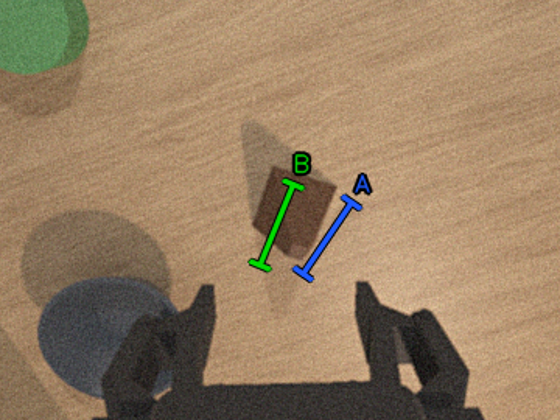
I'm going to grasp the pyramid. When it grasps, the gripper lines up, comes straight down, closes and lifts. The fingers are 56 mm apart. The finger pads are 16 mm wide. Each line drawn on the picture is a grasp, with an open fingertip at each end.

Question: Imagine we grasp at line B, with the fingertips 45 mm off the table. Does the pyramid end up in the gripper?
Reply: Yes
